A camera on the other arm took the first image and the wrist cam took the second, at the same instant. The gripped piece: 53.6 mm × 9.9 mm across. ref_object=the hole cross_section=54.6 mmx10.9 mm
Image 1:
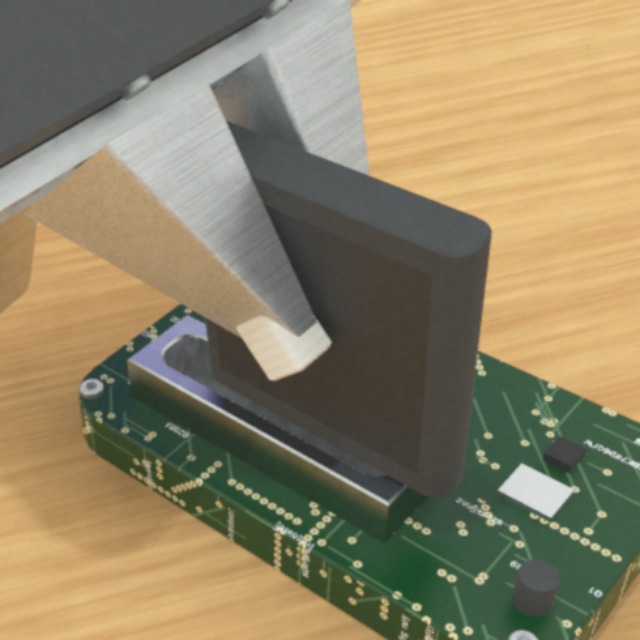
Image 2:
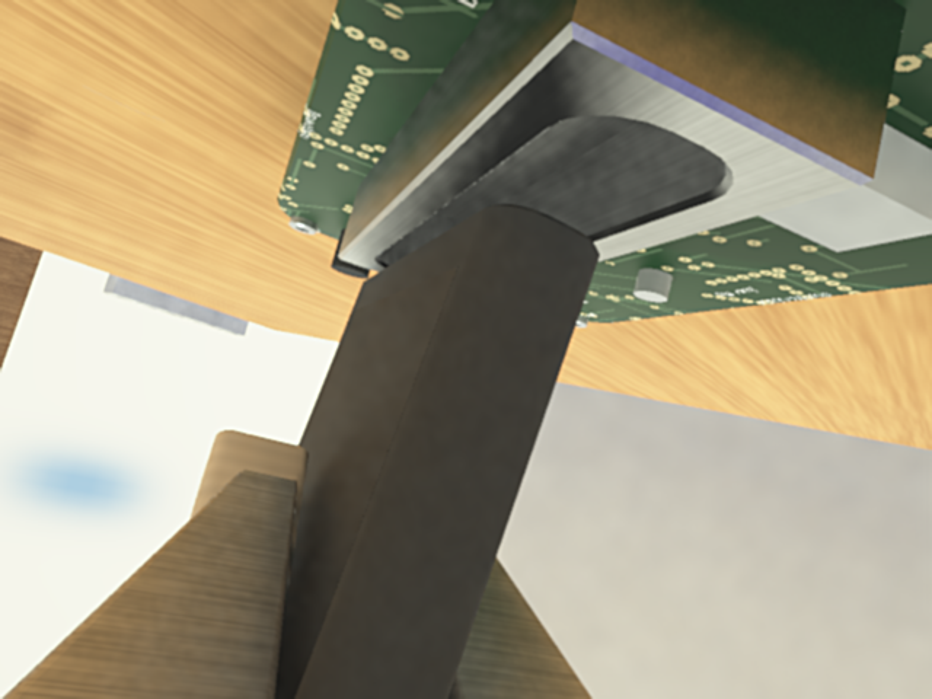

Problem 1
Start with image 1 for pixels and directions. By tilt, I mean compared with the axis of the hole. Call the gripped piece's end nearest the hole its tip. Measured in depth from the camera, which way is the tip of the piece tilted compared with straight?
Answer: Away from the camera
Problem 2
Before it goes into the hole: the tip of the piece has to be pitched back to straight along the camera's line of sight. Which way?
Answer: Toward the lens
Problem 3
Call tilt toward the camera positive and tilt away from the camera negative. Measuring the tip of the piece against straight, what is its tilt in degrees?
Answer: -4.6°
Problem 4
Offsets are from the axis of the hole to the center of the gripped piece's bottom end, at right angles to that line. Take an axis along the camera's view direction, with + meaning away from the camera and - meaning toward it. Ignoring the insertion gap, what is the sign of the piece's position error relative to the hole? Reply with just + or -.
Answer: -
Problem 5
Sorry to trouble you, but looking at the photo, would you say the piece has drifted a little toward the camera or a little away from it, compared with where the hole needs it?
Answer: toward
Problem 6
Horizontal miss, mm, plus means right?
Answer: 9.9 mm
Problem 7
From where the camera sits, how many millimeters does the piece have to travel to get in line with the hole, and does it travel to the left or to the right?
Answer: 9.9 mm, to the left
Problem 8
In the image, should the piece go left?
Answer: Yes
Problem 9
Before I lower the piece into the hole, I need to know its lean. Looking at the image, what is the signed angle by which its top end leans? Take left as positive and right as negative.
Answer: 2.7°
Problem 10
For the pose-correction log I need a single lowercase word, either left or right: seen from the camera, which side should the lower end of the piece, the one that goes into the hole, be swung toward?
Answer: left
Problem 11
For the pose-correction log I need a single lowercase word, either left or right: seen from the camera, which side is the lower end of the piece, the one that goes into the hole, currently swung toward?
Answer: right
